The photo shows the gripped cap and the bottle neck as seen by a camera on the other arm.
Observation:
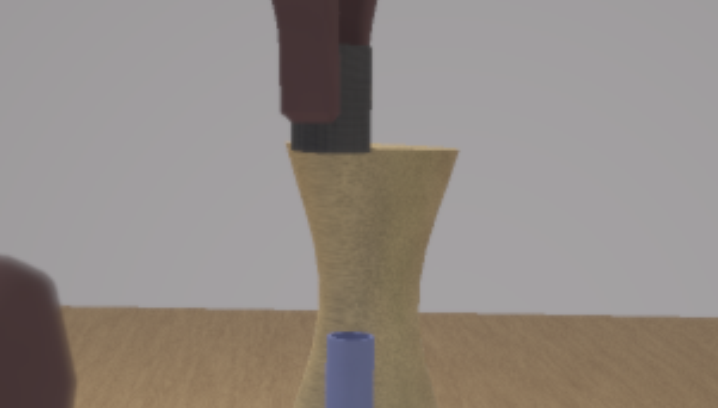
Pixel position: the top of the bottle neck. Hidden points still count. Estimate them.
(350, 335)
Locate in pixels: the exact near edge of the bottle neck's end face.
(350, 340)
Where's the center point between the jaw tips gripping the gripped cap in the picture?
(328, 122)
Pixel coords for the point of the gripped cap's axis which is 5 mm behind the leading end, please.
(331, 128)
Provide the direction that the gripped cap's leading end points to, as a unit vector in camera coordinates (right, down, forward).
[-0.03, 0.96, 0.28]
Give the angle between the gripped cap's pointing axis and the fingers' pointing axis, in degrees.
2.9
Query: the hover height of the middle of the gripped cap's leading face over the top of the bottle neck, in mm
41.9
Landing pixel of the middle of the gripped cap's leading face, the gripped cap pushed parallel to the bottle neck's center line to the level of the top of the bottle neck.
(328, 333)
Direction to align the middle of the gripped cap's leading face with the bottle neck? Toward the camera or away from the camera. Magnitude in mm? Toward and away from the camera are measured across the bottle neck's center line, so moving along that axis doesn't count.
Unclear from this view: probably between 12.0 mm toward and 1.0 mm away. I'd look again from closer, or from another side.
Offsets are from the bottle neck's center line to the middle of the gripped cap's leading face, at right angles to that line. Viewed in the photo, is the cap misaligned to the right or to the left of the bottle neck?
Left
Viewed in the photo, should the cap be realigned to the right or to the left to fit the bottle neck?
Right
